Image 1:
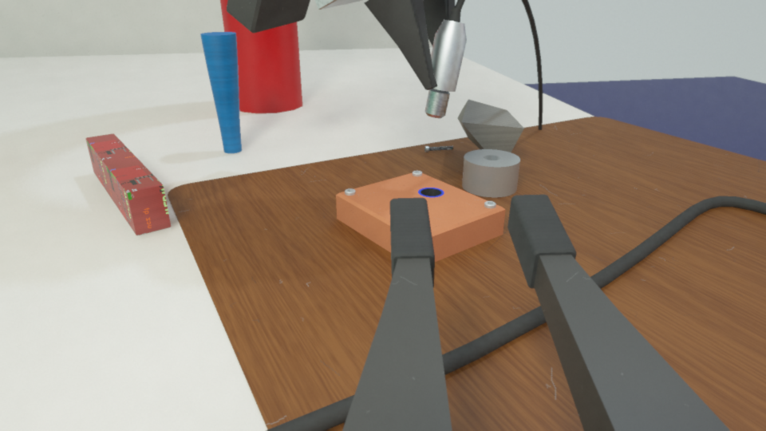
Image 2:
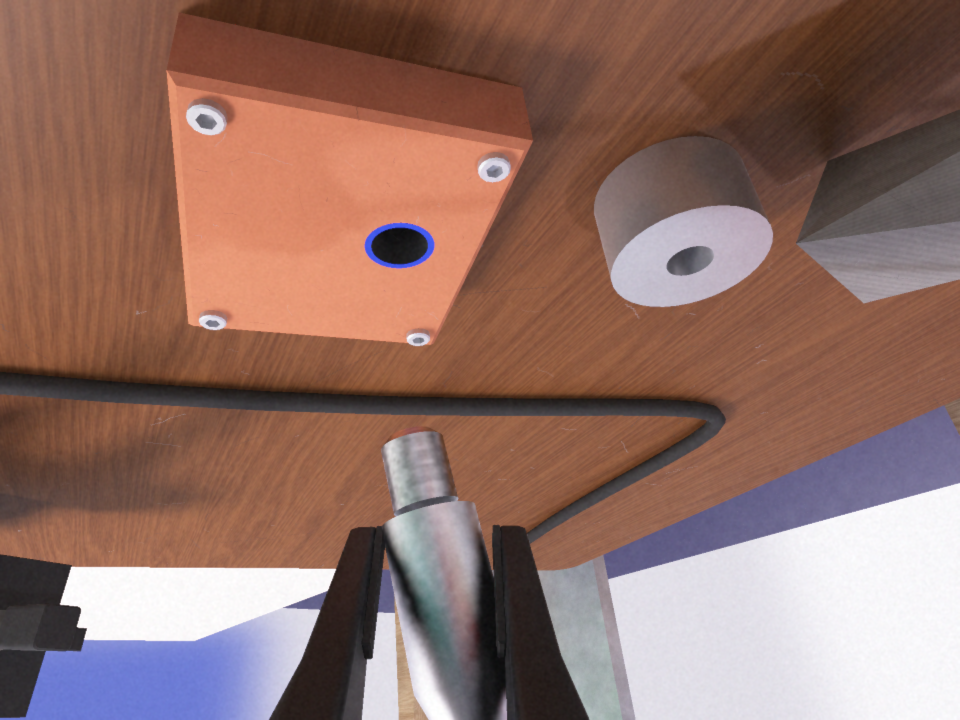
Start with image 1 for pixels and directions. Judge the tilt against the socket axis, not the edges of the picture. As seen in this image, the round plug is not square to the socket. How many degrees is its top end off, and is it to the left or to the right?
9 degrees, to the right

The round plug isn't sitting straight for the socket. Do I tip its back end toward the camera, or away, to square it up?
Toward

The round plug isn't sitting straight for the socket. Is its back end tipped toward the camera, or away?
Away

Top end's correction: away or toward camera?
toward
